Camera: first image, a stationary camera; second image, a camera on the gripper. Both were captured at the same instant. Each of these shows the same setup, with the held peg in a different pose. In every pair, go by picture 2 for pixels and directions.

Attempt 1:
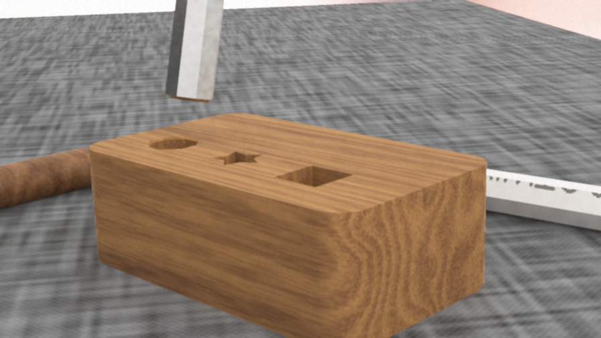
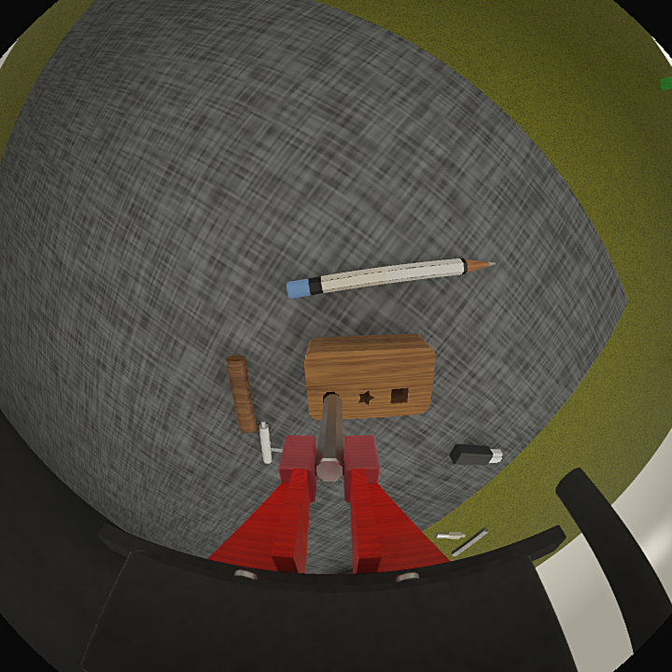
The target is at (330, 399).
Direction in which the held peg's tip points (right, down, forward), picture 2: [0.01, -0.11, 0.99]
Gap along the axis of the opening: 9 mm

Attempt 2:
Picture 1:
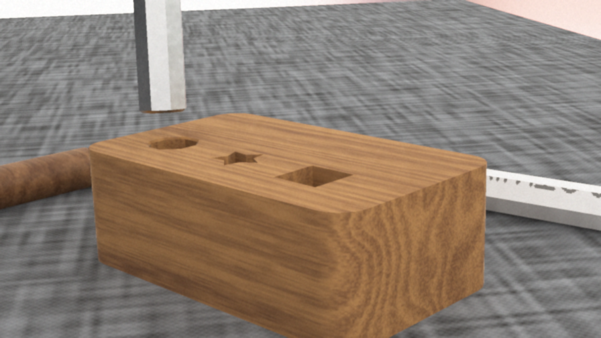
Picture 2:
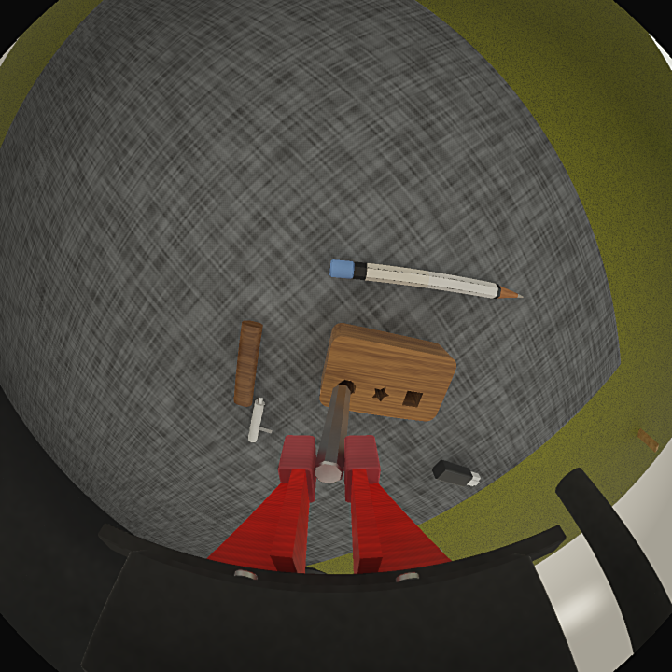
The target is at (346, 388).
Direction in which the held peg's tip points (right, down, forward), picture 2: [0.08, -0.21, 0.97]
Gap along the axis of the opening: 6 mm

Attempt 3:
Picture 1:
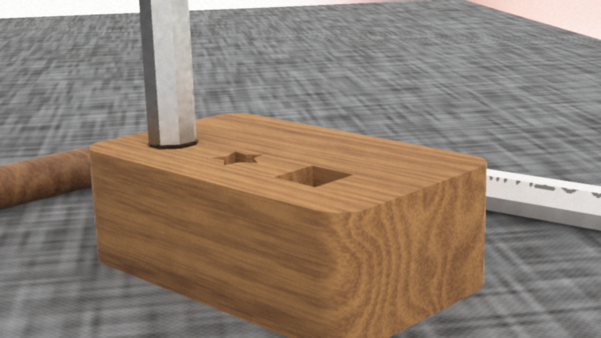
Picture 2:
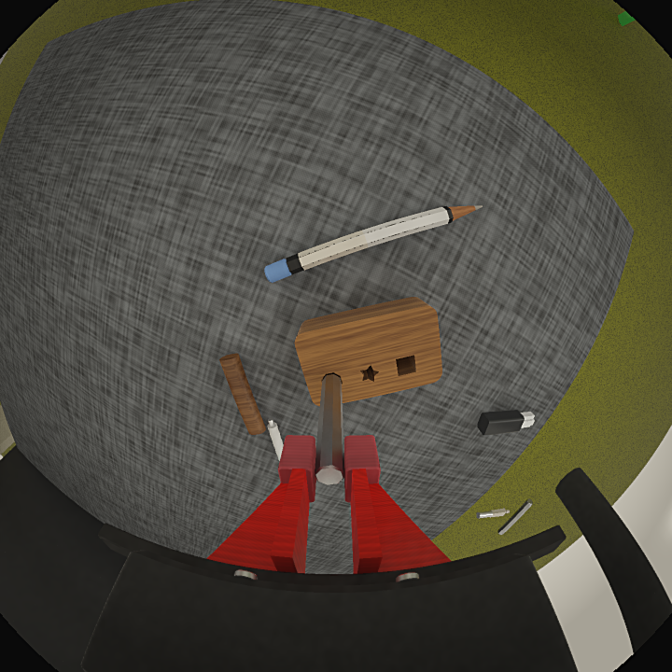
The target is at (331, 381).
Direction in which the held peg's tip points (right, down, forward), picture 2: [0.00, -0.33, 0.95]
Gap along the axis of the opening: 0 mm

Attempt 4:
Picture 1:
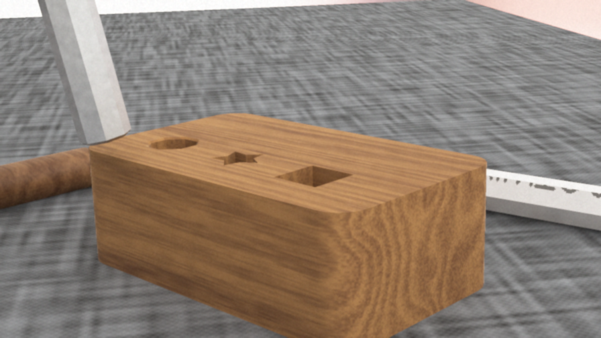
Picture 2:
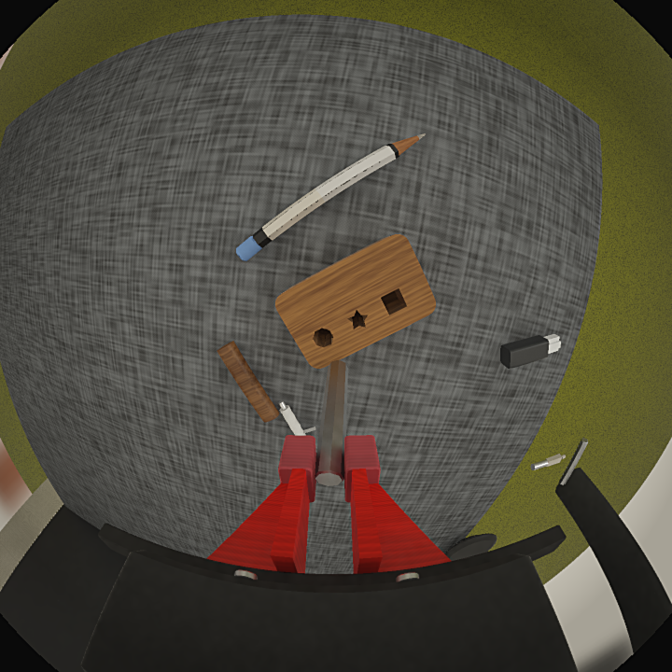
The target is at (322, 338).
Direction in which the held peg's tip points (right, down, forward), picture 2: [0.05, -0.48, 0.88]
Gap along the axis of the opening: 4 mm

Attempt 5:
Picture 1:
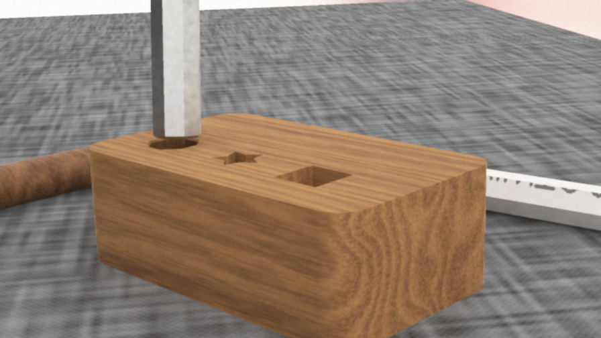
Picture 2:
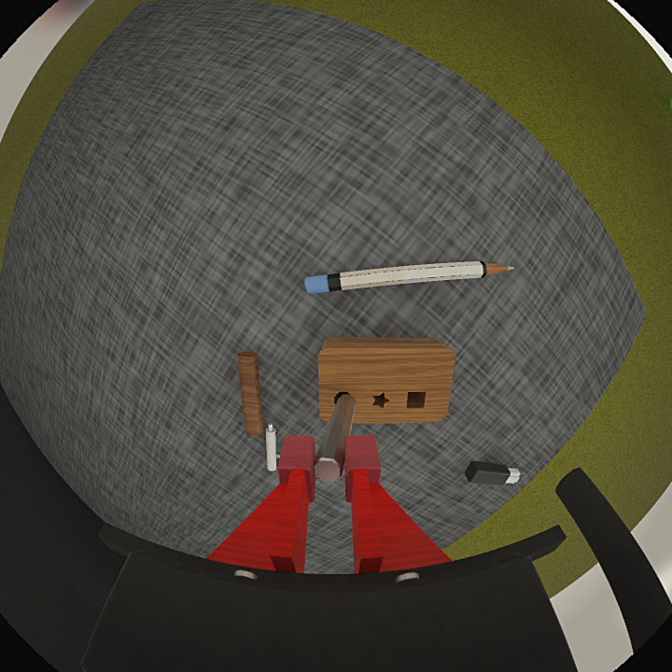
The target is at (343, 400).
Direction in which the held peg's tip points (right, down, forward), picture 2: [0.14, -0.11, 0.98]
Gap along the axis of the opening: 2 mm
